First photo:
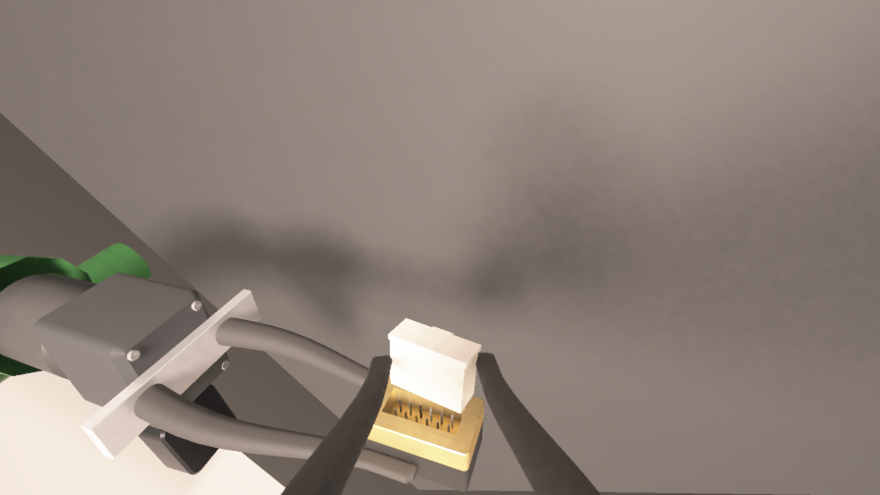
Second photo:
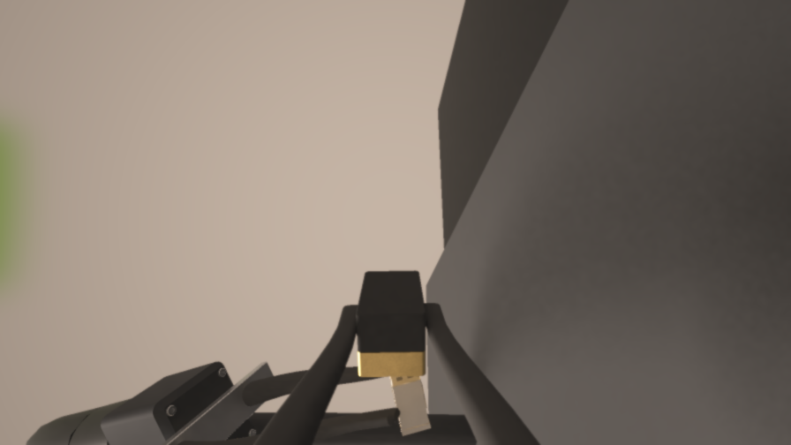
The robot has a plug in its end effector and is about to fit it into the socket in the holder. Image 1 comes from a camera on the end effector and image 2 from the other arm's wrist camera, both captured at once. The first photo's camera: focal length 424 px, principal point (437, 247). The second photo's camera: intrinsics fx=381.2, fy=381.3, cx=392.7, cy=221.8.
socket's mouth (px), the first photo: (423, 409)
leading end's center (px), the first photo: (431, 388)
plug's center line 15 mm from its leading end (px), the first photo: (433, 355)
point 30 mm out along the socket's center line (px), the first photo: (420, 352)
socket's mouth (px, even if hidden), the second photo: (392, 345)
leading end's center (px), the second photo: (400, 362)
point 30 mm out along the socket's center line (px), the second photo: (394, 409)
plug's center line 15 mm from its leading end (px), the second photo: (406, 393)
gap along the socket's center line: 9.4 mm
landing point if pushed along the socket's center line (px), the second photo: (399, 341)
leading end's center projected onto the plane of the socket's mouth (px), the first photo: (432, 405)

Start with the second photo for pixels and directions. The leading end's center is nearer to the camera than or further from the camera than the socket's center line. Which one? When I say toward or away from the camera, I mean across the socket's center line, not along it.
further

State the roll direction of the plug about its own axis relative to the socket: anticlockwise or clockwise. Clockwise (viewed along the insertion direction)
clockwise

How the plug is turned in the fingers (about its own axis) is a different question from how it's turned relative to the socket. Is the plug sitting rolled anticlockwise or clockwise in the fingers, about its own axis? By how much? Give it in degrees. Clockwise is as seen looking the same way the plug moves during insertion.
30° clockwise

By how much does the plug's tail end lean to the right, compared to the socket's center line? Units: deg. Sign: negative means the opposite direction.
10

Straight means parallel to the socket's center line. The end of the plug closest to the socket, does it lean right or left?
It leans left.

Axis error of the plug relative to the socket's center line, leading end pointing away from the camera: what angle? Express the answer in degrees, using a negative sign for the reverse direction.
0

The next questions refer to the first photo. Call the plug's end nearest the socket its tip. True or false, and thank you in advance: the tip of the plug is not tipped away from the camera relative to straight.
True

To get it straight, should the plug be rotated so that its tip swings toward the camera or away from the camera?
Away from the camera

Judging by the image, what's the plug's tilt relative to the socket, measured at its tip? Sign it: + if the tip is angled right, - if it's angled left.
-4°

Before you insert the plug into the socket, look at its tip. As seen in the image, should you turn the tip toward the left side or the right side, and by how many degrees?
The right side, 4 degrees
